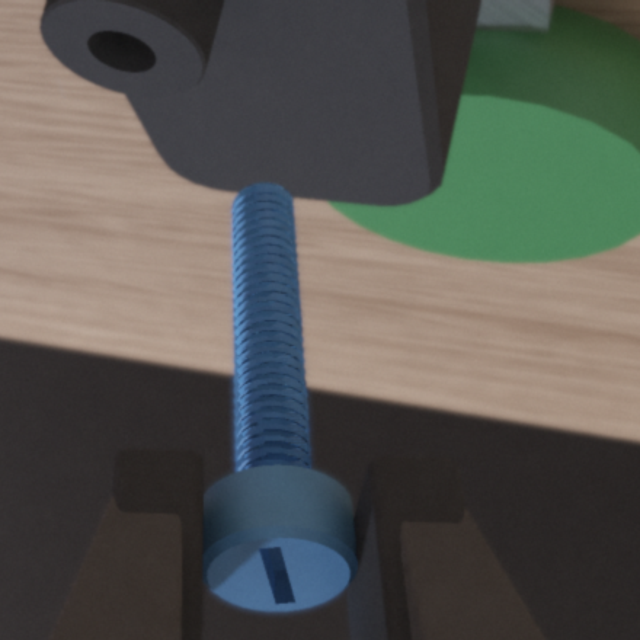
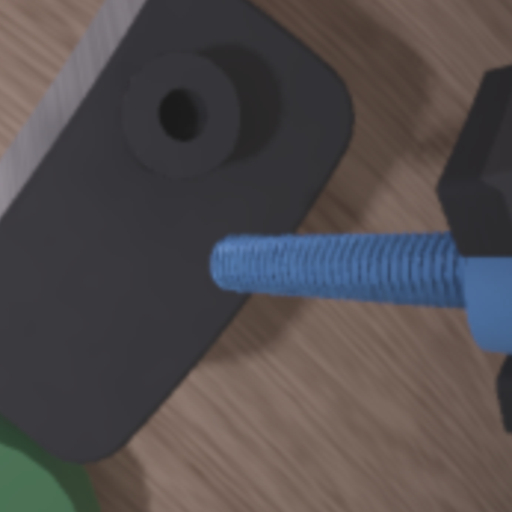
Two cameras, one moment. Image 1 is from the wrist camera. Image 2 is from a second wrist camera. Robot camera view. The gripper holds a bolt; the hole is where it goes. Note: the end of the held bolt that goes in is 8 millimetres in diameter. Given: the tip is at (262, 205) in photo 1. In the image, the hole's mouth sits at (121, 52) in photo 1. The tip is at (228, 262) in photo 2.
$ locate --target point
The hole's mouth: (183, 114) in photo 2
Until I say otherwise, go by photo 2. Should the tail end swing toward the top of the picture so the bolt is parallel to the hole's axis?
no
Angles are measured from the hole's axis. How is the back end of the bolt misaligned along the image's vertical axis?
Tilted up
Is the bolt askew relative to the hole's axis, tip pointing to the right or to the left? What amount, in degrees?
27° left
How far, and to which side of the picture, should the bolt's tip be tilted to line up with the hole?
27° to the right
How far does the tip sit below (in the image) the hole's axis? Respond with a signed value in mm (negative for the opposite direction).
21.9
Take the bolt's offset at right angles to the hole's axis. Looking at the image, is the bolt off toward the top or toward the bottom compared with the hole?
It's off toward the bottom of the image.
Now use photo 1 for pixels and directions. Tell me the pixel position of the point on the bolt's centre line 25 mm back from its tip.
(268, 353)
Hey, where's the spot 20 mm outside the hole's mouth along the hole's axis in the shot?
(78, 201)
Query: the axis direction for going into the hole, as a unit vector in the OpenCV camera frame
[0.25, -0.95, 0.20]
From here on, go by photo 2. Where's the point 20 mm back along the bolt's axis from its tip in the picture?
(324, 266)
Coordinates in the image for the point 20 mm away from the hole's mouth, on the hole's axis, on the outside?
(207, 105)
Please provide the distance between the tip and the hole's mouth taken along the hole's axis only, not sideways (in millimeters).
11.3
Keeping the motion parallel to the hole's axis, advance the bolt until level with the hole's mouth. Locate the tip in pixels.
(213, 252)
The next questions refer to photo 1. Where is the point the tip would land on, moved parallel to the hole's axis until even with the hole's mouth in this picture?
(282, 124)
